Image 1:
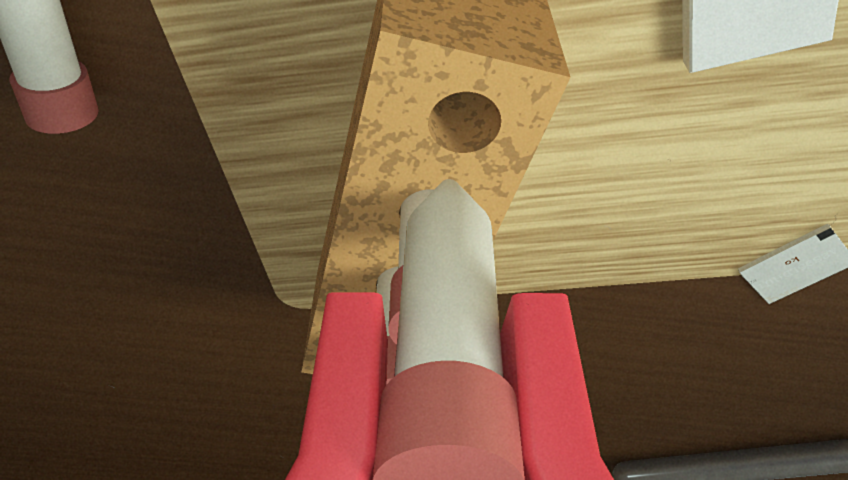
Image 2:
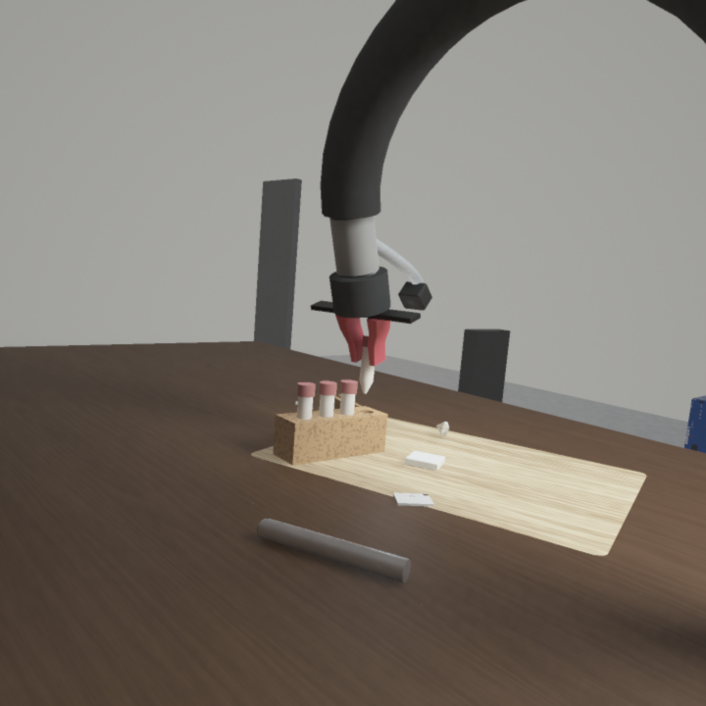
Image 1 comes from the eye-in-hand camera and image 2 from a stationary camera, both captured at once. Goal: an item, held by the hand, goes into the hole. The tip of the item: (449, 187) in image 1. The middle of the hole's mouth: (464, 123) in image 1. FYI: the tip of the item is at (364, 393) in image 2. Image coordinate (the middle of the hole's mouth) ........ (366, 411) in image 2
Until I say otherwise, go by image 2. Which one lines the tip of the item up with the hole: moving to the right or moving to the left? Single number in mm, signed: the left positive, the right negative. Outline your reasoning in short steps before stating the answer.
Tip at (364, 393), hole at (366, 411)
Gap along the axis ≈ 20.1 mm
Pushed straight in, it lands at (363, 411)
Its miss has a component of 3.3 px to the left
Scale that way ≈ 0.91 px/mm
Offset = 3.3 / 0.91 = 3.6 mm
Final answer: -3.6

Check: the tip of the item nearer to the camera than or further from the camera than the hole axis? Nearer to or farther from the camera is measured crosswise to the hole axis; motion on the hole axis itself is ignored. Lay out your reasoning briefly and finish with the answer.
Image 2: tip at (364, 393), hole at (366, 411)
Image 1: tip at (449, 187), hole at (464, 123)
Let g be the gap along the axis, d the offset away from image 2's camera, and s the offset to the right in image 2
s ≈ -3.7 mm
In image 2 it looks 20.0 mm out along the axis: 0.97 g + 0.22 d = 20.0
In image 1 it looks 11.9 mm out along the axis: 0.57 g - 0.71 d - 0.41 s = 11.9
Solving: g = 20.2 mm, d = 1.6 mm
Final answer: further

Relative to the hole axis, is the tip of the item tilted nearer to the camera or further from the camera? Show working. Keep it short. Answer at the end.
If it were straight, the item would be seen about 79° from end-on
It's seen about 84° from end-on
Its back end leans 84 - 79 = 5° further from the camera, so its tip points nearer to the camera
Final answer: nearer

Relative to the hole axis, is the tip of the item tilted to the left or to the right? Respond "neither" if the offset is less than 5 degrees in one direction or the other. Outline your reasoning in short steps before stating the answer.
Tip at (364, 393)
30 mm back along its center line: (367, 366)
If it were straight, that would be at (366, 366)
The difference has a component of 0.8 px to the right
At about 0.91 px/mm, that's 0.8 / 0.91 = 0.9 mm
Its back end leans asin(0.9 / 30) = 2° that way, so its tip points to the left
Final answer: neither
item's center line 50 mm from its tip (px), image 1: (448, 398)
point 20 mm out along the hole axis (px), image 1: (469, 183)
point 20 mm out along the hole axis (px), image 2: (367, 393)
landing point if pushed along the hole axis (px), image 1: (446, 127)

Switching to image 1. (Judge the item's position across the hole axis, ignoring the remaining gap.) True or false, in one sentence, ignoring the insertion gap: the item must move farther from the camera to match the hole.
False, it must not move farther from the camera.
